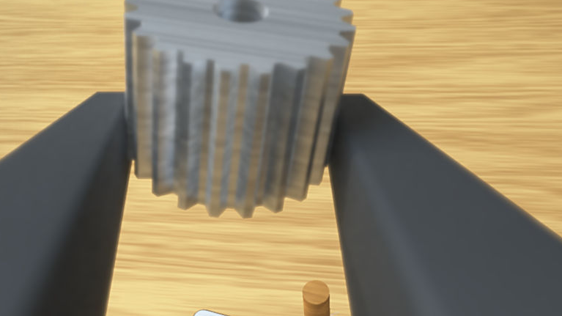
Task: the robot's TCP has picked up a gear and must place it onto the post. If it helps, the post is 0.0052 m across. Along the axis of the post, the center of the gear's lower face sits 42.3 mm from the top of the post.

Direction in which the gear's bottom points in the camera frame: [-0.08, 0.80, 0.59]
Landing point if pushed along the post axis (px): (253, 292)
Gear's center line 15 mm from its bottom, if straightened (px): (214, 71)

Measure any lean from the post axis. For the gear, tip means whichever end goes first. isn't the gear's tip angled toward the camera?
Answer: yes
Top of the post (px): (315, 291)

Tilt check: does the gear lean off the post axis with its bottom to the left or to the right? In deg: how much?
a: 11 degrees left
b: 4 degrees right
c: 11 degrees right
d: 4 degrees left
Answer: a

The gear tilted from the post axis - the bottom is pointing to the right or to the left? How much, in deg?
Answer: 11 degrees left
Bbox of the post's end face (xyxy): [302, 280, 329, 304]

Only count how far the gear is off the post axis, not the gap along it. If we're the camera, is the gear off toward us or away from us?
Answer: away from us
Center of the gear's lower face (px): (227, 146)
